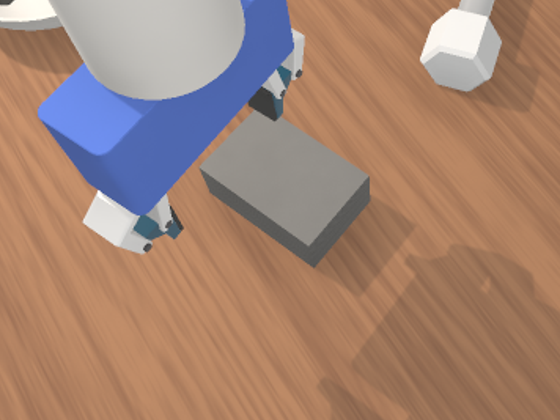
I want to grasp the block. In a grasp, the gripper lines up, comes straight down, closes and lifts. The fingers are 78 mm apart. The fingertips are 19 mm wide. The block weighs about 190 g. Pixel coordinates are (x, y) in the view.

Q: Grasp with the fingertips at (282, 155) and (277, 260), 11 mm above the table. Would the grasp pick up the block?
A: No
